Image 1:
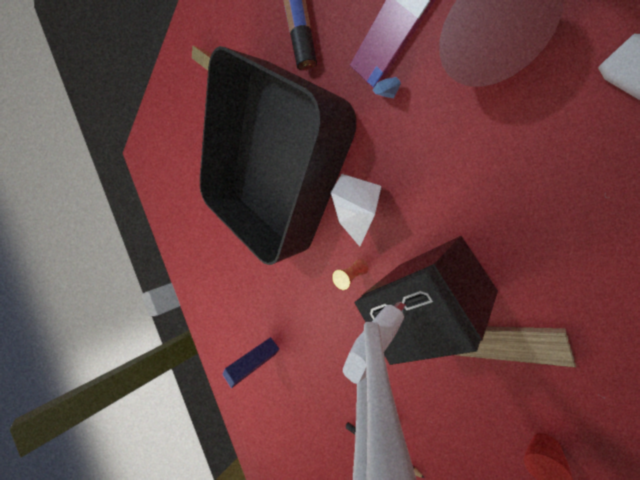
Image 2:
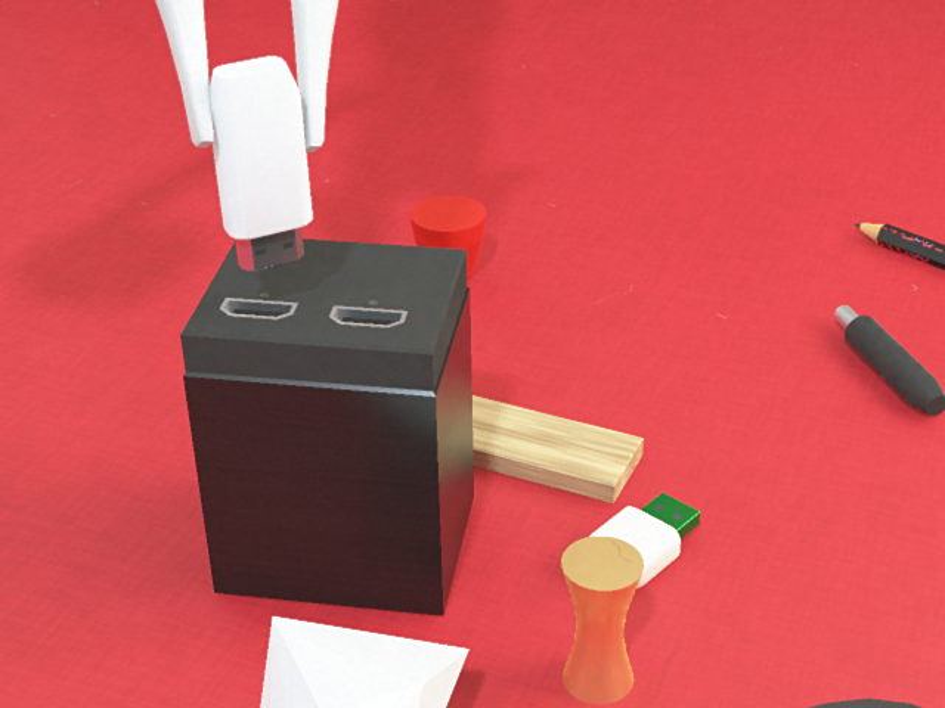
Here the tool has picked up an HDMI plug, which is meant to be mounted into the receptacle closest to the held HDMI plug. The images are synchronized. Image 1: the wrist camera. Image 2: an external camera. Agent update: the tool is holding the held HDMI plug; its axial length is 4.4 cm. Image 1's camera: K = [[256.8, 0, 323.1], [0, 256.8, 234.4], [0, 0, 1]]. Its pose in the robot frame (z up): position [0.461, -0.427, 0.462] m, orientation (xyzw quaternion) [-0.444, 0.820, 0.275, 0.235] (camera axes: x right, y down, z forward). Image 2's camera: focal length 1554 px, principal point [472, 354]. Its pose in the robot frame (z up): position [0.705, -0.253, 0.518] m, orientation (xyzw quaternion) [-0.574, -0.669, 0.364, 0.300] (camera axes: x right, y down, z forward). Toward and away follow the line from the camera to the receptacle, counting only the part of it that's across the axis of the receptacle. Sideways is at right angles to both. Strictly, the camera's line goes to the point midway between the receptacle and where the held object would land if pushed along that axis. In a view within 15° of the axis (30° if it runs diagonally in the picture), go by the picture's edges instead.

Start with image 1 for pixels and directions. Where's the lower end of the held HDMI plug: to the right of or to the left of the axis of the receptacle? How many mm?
left, 2.9 mm
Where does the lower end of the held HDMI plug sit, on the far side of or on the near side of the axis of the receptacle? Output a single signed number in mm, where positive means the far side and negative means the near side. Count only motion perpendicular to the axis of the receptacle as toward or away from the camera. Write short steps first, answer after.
Image 1: leading end at [397, 312], receptacle at [415, 300]
Image 2: leading end at [273, 262], receptacle at [257, 309]
Let g be the gap along the axis, d the offset away from image 1's camera, and s the offset to the right in image 1
s ≈ -2.9 mm
In image 1 it looks 10.7 mm out along the axis: 0.56 g + 0.83 d + 0.01 s = 10.7
In image 2 it looks 9.7 mm out along the axis: 0.85 g + 0.04 d + 0.52 s = 9.7
Solving: g = 13.0 mm, d = 4.2 mm
=> 4.2
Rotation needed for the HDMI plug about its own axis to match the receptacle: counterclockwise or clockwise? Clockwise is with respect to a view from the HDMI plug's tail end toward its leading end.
clockwise
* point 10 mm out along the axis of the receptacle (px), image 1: [408, 308]
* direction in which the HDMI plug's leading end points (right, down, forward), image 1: [0.59, -0.26, 0.76]
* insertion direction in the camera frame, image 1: [0.63, -0.24, 0.74]
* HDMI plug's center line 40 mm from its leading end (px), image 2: [252, 86]
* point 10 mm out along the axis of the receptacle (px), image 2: [253, 270]
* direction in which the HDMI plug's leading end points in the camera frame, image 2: [0.04, 0.85, 0.52]
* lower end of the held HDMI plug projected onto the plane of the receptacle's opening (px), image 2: [278, 313]
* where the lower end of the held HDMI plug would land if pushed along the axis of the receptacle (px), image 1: [407, 301]
